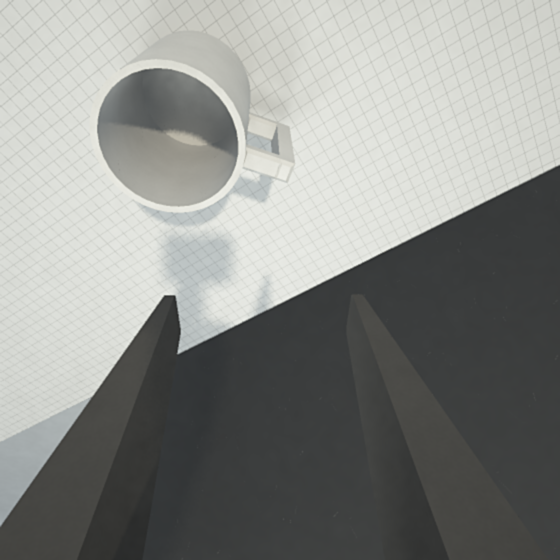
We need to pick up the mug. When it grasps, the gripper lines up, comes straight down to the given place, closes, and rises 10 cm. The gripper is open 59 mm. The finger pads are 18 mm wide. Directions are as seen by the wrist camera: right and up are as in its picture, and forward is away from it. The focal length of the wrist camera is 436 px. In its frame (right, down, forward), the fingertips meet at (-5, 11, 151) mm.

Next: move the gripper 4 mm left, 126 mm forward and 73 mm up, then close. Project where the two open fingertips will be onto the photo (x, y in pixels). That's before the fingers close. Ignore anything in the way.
(217, 181) and (310, 182)

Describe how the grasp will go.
A finger hits the mug on the way in.

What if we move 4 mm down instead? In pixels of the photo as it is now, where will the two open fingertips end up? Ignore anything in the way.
(178, 325) and (348, 324)

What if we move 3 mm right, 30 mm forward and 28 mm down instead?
(201, 374) and (343, 373)

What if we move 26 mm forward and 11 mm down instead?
(193, 336) and (338, 335)

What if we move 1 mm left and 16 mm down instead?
(176, 359) and (346, 358)

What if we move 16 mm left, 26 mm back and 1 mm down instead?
(103, 323) and (309, 322)

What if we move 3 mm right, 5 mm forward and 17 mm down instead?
(190, 358) and (354, 357)

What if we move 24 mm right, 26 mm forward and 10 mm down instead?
(253, 332) and (398, 331)
